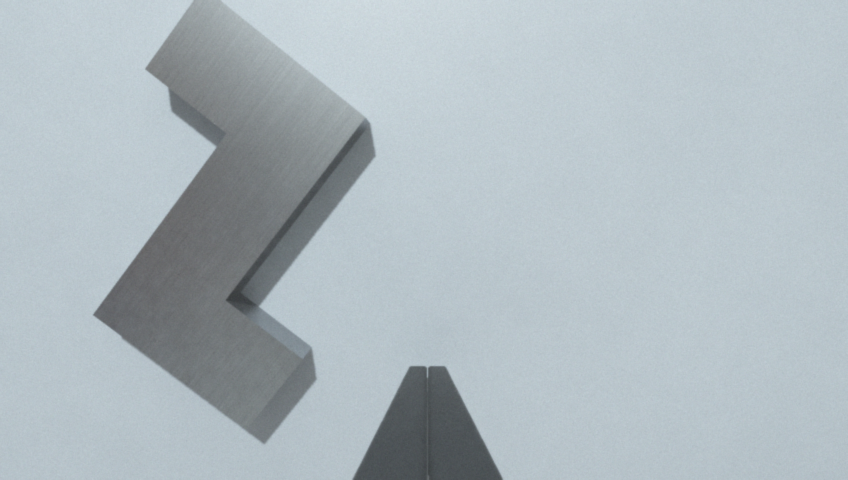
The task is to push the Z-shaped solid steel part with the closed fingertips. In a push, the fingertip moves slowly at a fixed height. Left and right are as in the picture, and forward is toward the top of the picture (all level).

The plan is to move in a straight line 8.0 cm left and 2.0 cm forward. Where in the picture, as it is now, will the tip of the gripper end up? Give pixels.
(163, 308)

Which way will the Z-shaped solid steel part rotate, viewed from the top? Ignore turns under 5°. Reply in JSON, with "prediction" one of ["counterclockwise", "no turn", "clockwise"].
{"prediction": "clockwise"}
